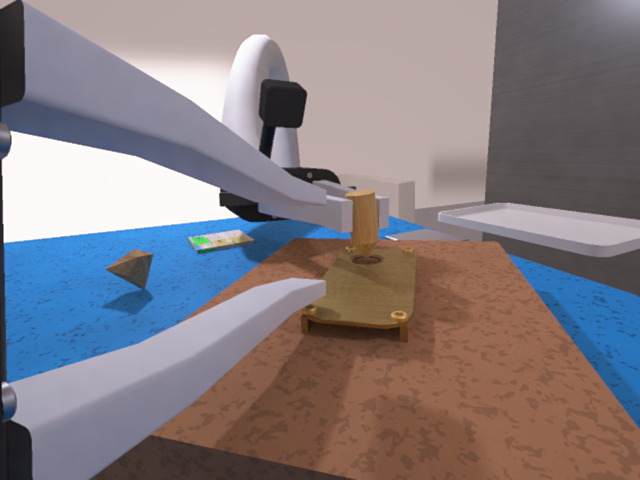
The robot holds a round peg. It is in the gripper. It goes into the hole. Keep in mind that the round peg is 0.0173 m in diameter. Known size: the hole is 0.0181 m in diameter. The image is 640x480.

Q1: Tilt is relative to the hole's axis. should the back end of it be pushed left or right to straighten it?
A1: right
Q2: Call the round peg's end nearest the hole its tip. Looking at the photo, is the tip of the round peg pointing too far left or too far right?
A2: It's pointing too far right.
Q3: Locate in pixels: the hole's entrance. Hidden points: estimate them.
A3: [366, 258]
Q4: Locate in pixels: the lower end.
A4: [366, 255]
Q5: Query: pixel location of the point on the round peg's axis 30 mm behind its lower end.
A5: [361, 208]
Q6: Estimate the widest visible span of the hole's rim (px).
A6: 29 px
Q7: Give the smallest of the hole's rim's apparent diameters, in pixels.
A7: 9 px
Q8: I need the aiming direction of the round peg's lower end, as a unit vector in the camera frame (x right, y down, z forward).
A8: [0.14, 0.95, 0.28]
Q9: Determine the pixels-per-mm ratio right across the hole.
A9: 1.6
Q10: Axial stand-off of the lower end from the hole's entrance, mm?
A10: 1.9 mm
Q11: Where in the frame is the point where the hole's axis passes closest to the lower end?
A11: [366, 255]
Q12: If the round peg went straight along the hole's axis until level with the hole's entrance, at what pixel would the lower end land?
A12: [366, 258]
